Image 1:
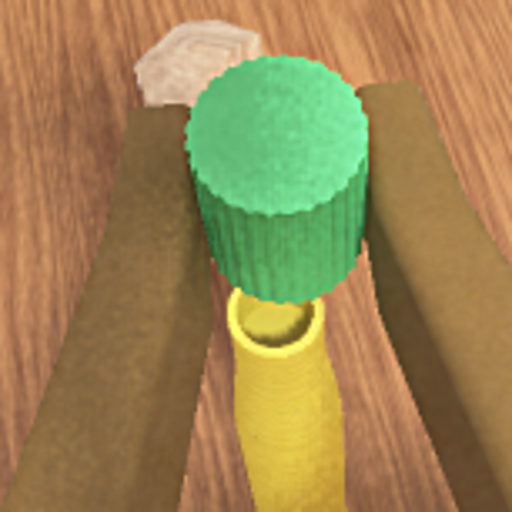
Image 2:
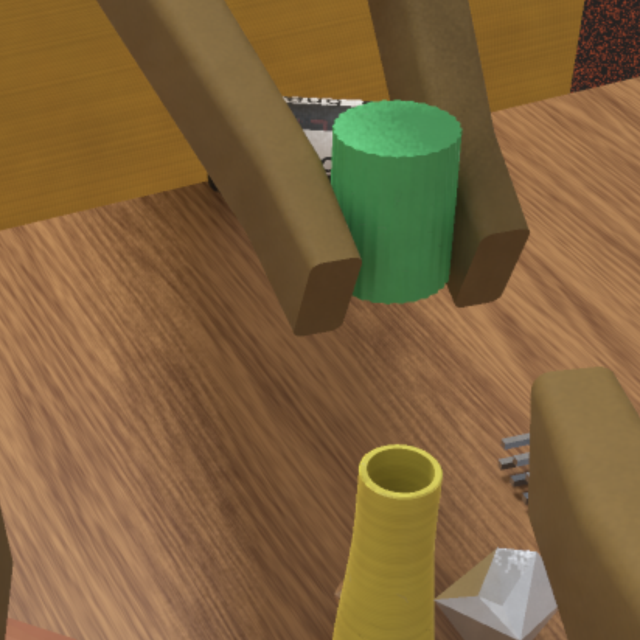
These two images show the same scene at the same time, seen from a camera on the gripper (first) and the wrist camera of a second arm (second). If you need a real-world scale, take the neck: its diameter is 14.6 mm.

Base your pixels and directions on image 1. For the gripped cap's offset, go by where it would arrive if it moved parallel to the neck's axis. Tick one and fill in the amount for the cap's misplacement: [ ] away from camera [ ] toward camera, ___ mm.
Toward camera, 6 mm
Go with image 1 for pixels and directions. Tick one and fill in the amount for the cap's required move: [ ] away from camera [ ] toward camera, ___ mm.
Away from camera, 6 mm
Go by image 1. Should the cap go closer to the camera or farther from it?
Farther
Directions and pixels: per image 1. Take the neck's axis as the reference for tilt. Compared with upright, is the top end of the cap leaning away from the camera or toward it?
toward
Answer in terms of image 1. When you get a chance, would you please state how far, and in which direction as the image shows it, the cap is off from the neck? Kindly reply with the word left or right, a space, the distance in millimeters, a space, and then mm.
right 3 mm
